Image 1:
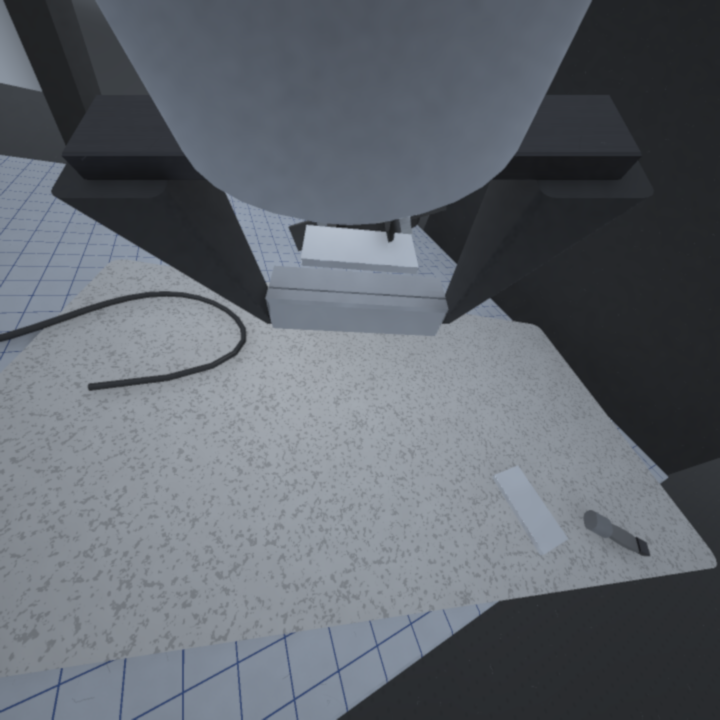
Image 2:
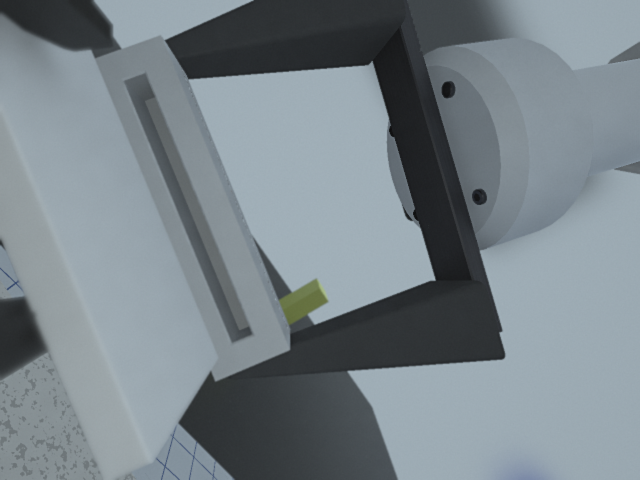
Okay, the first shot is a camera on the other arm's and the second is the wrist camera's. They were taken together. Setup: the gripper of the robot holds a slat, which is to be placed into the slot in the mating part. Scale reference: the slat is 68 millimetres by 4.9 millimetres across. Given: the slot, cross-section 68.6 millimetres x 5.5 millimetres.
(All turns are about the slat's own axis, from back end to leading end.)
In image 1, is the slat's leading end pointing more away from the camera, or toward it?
Toward
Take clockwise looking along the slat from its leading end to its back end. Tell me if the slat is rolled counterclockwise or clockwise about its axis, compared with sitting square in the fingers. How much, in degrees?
Clockwise, 22°
